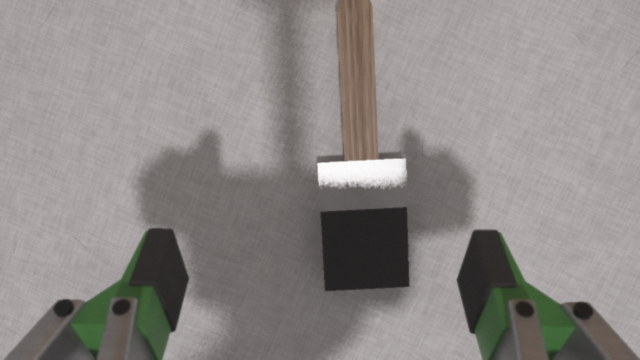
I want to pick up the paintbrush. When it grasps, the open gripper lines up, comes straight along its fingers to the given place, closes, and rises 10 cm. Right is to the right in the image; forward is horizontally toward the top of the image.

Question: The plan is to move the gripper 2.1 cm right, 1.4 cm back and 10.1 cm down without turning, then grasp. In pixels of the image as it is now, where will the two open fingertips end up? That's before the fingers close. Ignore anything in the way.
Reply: (277, 224) and (445, 225)

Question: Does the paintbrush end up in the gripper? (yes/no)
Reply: yes

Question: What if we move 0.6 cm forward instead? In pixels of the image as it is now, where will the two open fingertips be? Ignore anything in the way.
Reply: (181, 237) and (464, 238)

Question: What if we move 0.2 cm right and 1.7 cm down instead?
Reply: (201, 240) and (455, 241)
